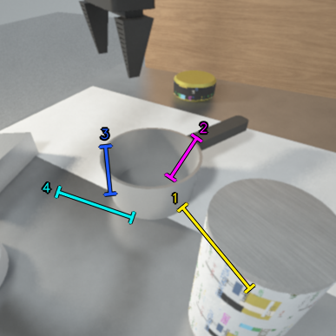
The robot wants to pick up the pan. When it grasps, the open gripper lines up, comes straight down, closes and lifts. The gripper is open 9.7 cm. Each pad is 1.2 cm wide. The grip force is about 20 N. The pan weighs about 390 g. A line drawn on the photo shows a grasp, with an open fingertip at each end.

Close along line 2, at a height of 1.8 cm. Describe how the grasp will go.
It swings in the fingers, since they grip too far from its center of mass.
